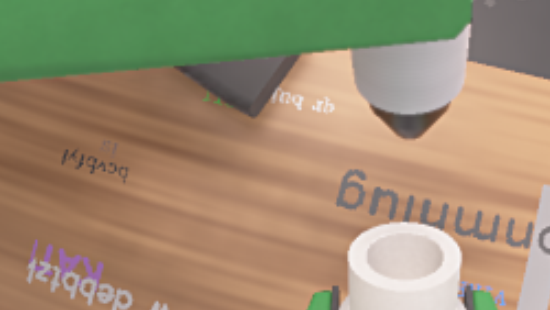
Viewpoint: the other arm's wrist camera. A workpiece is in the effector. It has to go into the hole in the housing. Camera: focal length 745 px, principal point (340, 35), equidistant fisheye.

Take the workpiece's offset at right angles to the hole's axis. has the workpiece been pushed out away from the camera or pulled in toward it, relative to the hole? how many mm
pushed out away from the camera, 2.9 mm
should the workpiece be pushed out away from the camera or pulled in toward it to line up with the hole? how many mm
pulled in toward the camera, 2.9 mm
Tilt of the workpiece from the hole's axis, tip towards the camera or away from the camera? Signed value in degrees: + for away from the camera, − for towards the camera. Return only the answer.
+18
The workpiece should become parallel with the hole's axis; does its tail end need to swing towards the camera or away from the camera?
Away
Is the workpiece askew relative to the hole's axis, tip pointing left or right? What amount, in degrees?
1° right
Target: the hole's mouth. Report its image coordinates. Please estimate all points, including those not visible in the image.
(404, 254)
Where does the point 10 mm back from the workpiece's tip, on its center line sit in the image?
(409, 56)
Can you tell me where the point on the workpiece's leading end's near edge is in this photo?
(409, 139)
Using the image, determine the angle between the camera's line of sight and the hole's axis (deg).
52
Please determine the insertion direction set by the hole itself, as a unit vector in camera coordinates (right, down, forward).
[0.02, 0.93, 0.36]
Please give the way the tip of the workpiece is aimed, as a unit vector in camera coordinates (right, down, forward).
[0.07, 0.78, 0.62]
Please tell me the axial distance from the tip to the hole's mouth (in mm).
15.0
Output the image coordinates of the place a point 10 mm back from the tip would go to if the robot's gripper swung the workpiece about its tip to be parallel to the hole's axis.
(411, 40)
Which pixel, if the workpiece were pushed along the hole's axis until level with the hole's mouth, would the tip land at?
(407, 239)
